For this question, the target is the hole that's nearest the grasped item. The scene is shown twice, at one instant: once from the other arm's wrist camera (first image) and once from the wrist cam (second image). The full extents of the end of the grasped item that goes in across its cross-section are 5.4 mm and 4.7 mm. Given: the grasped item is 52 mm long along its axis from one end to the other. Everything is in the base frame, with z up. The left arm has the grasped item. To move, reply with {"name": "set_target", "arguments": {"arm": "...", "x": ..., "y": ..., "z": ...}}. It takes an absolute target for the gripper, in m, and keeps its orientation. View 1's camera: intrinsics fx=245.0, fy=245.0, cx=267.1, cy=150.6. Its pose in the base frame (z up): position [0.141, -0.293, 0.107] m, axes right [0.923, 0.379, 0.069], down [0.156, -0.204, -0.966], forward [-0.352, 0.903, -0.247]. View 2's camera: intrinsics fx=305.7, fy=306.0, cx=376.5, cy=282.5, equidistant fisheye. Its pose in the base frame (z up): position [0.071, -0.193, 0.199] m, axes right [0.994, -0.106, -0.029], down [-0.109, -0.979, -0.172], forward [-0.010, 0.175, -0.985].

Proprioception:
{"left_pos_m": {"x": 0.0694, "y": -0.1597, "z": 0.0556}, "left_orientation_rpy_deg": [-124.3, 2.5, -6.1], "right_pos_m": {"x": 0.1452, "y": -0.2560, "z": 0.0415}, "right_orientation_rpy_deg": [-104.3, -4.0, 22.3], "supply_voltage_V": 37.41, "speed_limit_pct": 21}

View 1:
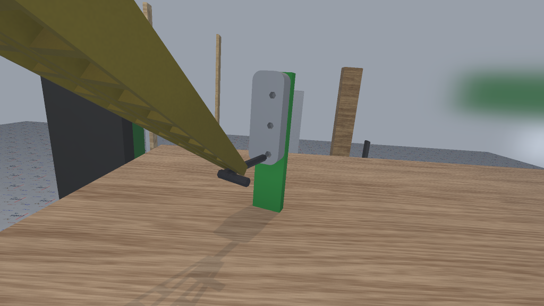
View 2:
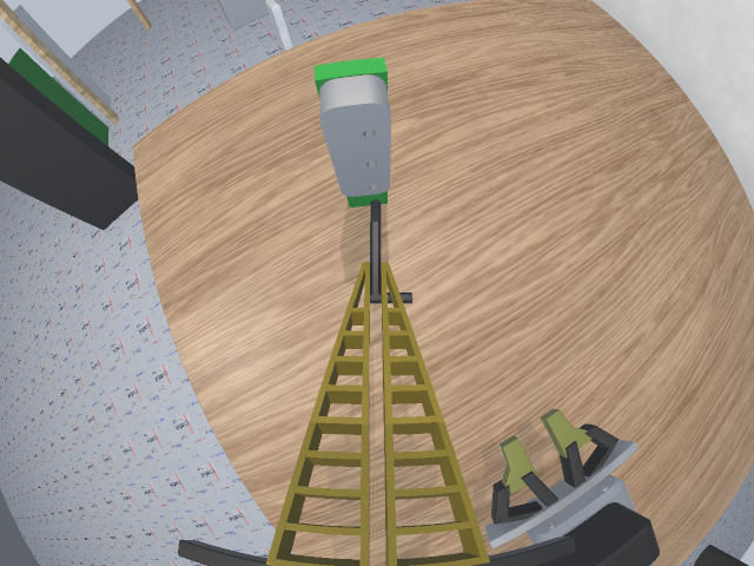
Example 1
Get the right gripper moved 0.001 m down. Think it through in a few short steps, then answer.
Now at {"x": 0.1452, "y": -0.2560, "z": 0.0415}
Move by {"x": 0.0000, "y": 0.0000, "z": -0.0010}
x: 0.1452 + 0.0000 = 0.1452
y: -0.2560 + 0.0000 = -0.2560
z: 0.0415 - 0.0010 = 0.0405
Answer: {"name": "set_target", "arguments": {"arm": "right", "x": 0.1452, "y": -0.2560, "z": 0.0405}}
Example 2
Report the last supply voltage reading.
37.41 V
